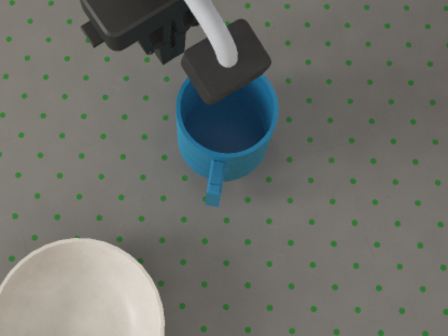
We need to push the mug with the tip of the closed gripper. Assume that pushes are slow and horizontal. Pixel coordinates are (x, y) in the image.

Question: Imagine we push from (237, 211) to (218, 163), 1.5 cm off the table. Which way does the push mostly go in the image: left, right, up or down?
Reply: up

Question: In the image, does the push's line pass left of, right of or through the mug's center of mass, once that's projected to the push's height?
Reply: Left of it

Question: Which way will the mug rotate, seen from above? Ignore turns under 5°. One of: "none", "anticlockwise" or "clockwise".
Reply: clockwise
